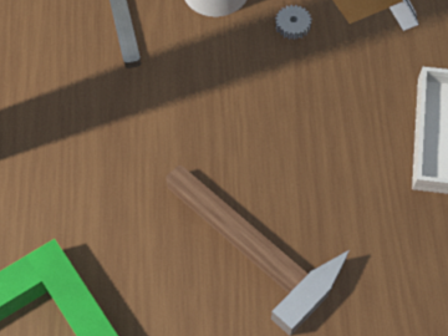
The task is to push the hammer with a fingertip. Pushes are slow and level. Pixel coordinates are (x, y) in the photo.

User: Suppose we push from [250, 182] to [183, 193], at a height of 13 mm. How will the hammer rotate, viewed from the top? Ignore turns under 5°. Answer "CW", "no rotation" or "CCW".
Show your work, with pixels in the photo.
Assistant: In the photo, it goes mostly left.
The center of mass is at [300, 288].
The push's line passes above the center of mass.
Pushing left, above the center of mass, turns it counterclockwise.
Answer: CCW
